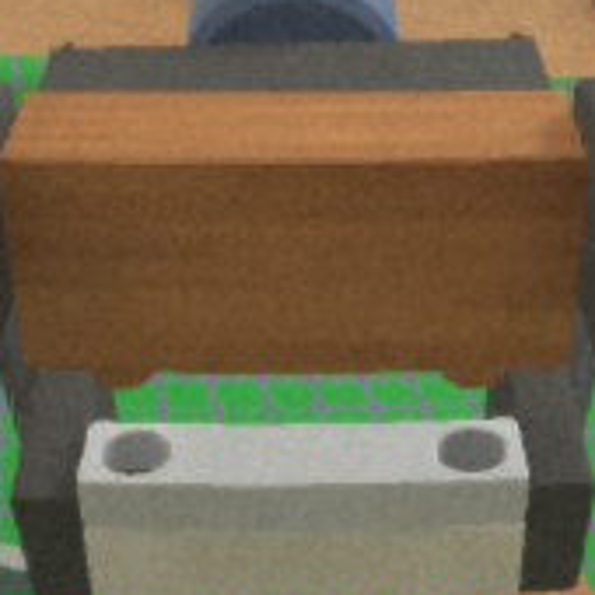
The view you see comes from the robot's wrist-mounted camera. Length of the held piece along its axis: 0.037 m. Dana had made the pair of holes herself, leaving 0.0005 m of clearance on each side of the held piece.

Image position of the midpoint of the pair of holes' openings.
[301, 453]
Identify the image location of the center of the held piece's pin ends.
[297, 375]
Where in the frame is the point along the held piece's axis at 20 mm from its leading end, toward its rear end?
[294, 248]
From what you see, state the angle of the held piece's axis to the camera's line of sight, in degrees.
51.1
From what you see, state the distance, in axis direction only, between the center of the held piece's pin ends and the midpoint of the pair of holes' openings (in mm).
13
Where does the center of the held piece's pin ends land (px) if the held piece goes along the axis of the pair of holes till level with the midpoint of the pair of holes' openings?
[299, 451]
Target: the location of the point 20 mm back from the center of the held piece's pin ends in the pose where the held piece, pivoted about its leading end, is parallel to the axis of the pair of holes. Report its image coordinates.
[293, 241]
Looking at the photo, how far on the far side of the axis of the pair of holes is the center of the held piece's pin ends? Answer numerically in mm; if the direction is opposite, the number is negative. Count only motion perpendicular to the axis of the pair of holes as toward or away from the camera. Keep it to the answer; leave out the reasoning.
0
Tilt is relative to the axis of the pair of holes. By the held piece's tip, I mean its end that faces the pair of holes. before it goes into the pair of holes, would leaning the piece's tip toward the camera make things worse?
no
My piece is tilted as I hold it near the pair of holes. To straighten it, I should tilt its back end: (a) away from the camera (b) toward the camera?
a
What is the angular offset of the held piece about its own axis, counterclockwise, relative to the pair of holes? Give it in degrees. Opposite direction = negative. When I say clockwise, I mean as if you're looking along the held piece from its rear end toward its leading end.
0.0
